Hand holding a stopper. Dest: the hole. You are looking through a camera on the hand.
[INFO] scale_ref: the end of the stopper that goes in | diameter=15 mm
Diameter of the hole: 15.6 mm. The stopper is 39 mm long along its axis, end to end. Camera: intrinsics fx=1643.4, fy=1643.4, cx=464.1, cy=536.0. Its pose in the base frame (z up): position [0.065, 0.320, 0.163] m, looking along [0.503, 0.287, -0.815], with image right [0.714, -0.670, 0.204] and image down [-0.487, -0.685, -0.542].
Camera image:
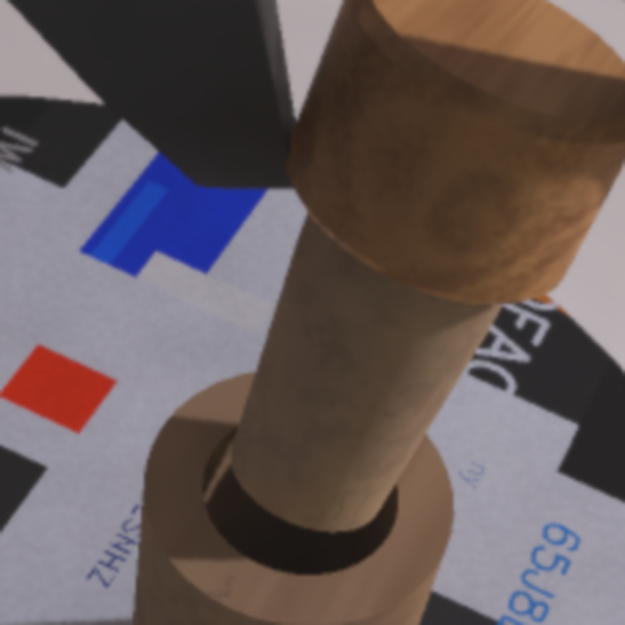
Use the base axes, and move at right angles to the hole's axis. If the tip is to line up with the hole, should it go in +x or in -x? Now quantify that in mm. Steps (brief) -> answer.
Move right ≈ -0.1 mm, along [0.64, -0.77, 0.00]
Move away from the camera ≈ -0.1 mm, along [0.77, 0.64, 0.00]
x: -0.1 × 0.64 + -0.1 × 0.77 = -0.1 mm
Answer: -x, 0.1 mm
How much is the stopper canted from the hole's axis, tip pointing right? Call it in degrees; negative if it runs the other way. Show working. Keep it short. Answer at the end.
Tip at [307, 475]
30 mm back along its center line: [454, 151]
If it were straight, that would be at [366, 203]
The difference has a component of 76.7 px right
At about 15.4 px/mm, that's 76.7 / 15.4 = 5.0 mm
Its rear end leans asin(5.0 / 30) = 10° that way, so its tip points left
Answer: -10
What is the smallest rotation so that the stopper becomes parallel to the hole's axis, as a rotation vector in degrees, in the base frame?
[3, -19, 0]
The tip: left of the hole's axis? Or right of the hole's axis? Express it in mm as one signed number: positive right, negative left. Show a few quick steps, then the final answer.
Tip at [307, 475], hole at [301, 491]
Gap along the axis ≈ 2.2 mm
Pushed straight in, it lands at [303, 491]
Its miss has a component of 1.7 px right
Scale that way ≈ 12.72 px/mm
Offset = 1.7 / 12.72 = 0.1 mm
Answer: +0.1
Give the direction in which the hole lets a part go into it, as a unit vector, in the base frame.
[0.00, 0.00, -1.00]
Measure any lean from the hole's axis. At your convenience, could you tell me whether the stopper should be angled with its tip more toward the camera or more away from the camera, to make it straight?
Away
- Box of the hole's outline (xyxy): [202, 413, 398, 574]
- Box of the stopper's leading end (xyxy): [230, 422, 381, 531]
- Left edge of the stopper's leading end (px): [231, 447]
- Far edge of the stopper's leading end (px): [313, 428]
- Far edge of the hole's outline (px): [318, 415]
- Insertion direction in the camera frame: [-0.20, 0.54, 0.82]
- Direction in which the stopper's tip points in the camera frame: [-0.39, 0.70, 0.60]
